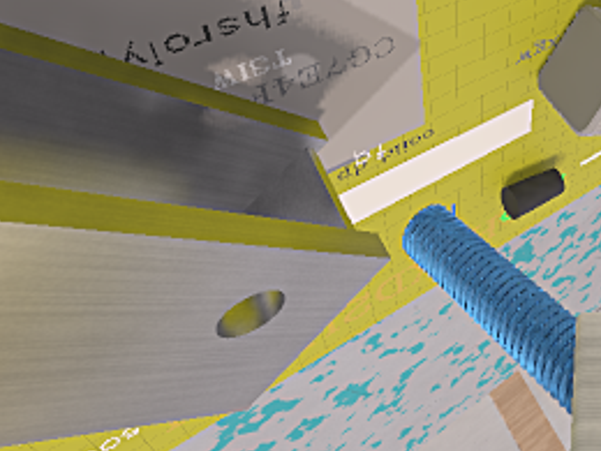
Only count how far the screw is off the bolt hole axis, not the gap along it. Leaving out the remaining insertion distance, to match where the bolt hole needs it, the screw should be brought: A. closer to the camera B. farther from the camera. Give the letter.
B
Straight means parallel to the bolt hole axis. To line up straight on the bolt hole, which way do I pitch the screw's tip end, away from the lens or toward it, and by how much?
Toward the lens, 15°
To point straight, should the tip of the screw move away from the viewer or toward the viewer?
toward
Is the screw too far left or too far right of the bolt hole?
right
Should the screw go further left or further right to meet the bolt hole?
left
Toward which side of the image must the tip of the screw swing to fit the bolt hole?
Right
